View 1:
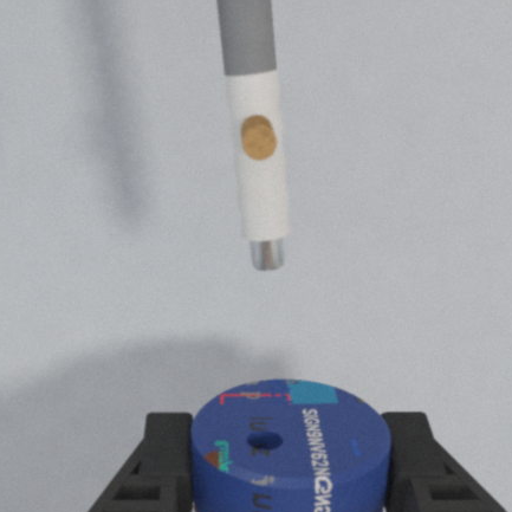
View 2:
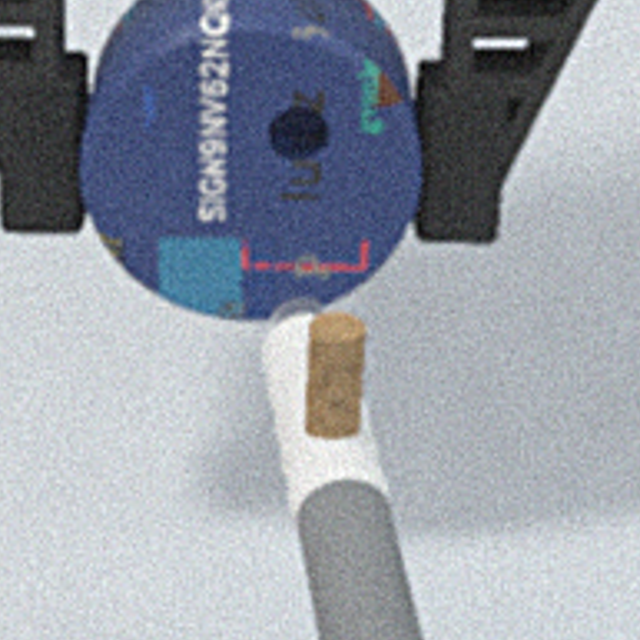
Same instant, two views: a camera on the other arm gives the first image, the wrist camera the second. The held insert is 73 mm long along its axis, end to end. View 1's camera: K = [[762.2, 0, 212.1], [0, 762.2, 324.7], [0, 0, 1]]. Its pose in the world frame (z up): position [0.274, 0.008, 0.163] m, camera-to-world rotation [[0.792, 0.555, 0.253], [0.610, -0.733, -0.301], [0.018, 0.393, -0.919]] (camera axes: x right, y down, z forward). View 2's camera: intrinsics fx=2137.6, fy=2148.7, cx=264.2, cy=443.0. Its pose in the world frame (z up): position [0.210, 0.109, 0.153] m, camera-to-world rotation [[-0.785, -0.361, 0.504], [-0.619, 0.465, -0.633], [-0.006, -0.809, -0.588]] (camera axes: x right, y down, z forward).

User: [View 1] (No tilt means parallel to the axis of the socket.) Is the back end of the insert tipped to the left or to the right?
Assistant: left

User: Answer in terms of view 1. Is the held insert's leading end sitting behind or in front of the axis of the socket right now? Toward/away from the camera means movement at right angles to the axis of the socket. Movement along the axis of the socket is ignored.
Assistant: Behind
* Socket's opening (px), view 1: [264, 439]
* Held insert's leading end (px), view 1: [268, 265]
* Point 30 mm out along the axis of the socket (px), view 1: [268, 268]
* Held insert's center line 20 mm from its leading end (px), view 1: [256, 134]
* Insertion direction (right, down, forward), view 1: [0.01, 0.91, 0.41]
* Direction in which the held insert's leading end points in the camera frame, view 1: [0.12, 0.91, 0.41]
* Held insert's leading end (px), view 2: [298, 320]
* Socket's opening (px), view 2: [298, 135]
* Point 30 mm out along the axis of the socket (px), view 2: [302, 293]
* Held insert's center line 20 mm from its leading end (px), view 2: [328, 452]
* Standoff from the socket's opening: 29.4 mm
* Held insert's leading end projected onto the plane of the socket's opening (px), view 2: [295, 163]
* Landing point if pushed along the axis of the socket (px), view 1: [264, 429]

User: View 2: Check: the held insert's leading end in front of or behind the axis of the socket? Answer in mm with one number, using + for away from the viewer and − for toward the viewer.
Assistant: 3.0

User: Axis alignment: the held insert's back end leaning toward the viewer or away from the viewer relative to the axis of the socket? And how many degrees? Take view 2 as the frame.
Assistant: Away, 1 degree

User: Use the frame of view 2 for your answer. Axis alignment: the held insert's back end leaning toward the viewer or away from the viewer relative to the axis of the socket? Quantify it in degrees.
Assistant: Away, 1 degree
